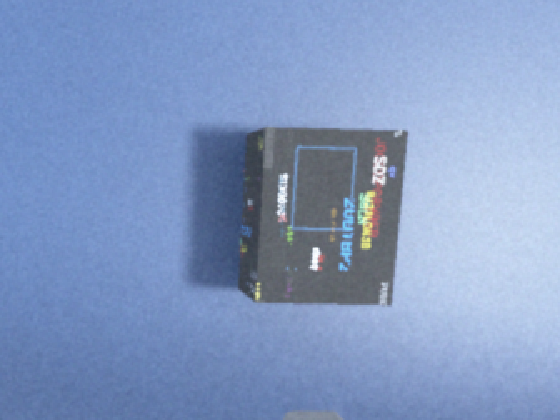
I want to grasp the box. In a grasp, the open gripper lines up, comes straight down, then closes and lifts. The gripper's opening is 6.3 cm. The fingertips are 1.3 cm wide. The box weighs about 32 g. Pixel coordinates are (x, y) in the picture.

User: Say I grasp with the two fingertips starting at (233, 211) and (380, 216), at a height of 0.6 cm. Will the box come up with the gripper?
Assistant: Yes
